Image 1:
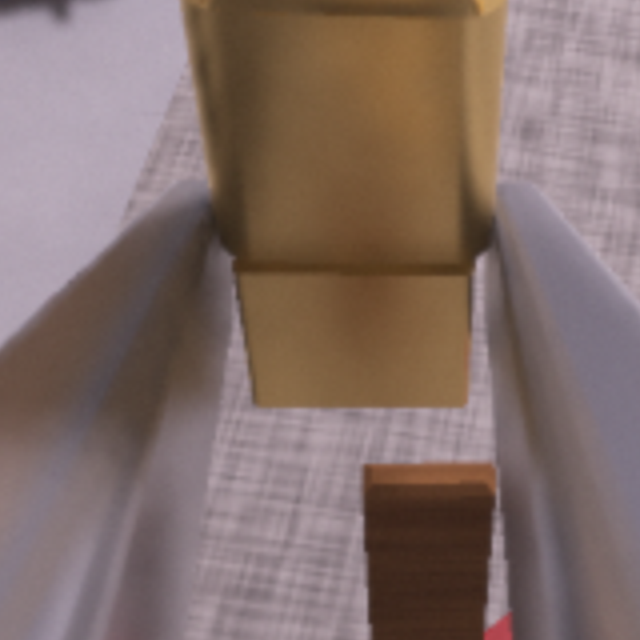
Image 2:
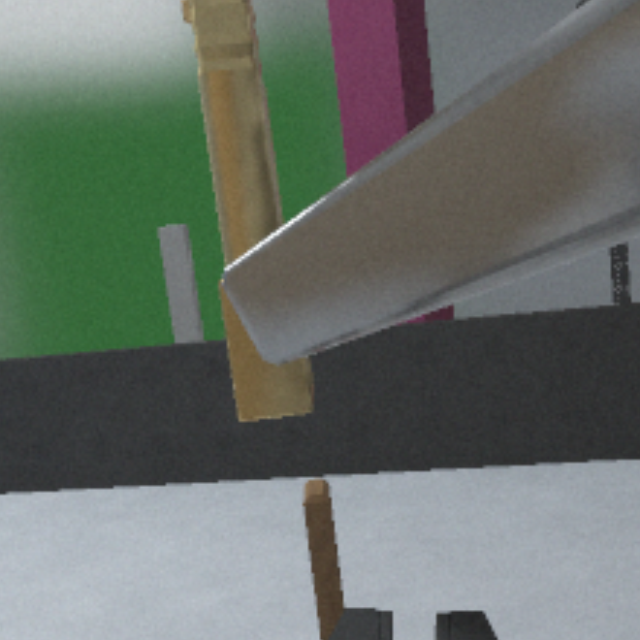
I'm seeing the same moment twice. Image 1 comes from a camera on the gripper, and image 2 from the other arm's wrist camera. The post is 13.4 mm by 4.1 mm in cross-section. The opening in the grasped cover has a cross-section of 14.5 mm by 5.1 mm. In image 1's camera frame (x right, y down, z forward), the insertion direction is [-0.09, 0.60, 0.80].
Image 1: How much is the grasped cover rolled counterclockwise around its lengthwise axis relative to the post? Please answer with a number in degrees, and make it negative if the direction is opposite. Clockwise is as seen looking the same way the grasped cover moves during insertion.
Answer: -1

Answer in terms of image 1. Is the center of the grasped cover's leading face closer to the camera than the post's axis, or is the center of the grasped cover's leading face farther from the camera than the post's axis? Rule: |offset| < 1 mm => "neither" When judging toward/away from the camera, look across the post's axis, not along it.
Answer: Farther

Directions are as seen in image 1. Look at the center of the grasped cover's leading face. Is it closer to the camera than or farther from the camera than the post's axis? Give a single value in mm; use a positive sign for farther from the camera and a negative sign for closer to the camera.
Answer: +3.9
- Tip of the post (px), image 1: (429, 474)
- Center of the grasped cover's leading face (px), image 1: (362, 363)
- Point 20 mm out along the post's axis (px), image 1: (430, 357)
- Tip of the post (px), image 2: (315, 486)
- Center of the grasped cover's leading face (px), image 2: (278, 407)
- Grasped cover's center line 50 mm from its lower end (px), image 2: (228, 49)
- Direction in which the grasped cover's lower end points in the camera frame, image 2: [0.11, 0.97, 0.21]
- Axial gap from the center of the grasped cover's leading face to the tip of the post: 13.9 mm
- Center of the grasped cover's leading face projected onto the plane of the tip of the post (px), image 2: (290, 498)
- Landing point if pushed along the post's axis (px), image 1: (366, 444)
